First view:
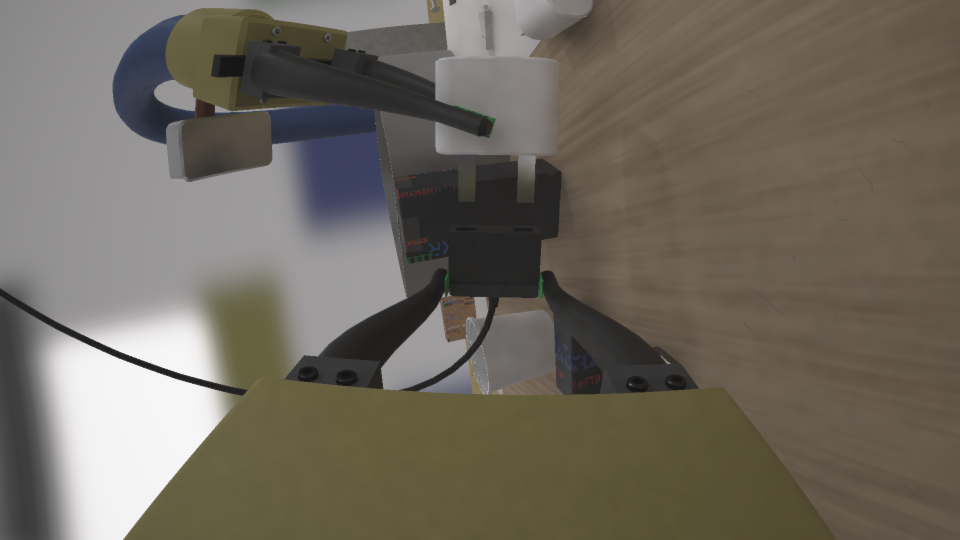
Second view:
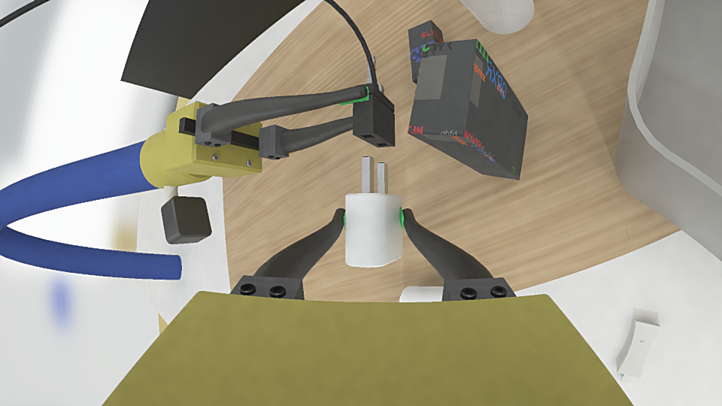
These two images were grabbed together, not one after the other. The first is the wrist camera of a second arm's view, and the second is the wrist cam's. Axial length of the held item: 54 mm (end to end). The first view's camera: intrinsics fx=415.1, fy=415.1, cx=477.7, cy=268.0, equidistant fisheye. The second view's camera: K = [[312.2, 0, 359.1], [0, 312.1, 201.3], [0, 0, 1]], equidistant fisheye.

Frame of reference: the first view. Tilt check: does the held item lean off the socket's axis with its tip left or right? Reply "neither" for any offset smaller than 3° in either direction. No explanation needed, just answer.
neither
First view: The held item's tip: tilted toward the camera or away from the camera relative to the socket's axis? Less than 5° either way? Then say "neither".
neither
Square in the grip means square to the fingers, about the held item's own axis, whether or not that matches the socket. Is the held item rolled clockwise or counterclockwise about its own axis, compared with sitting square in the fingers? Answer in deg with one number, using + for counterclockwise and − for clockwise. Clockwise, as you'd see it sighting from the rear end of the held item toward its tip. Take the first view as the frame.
+21.2
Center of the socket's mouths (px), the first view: [495, 229]
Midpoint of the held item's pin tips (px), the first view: [496, 202]
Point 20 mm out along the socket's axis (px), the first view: [495, 177]
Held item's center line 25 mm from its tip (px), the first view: [497, 136]
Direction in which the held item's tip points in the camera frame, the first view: [0.00, 0.94, 0.35]
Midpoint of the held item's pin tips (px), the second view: [375, 160]
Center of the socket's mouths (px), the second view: [375, 140]
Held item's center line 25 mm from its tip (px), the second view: [376, 206]
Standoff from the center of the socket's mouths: 10.6 mm
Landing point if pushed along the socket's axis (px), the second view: [375, 141]
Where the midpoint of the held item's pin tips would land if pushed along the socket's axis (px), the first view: [495, 229]
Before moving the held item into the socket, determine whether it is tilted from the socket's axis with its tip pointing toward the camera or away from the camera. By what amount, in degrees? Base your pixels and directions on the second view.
Away, 0.1°
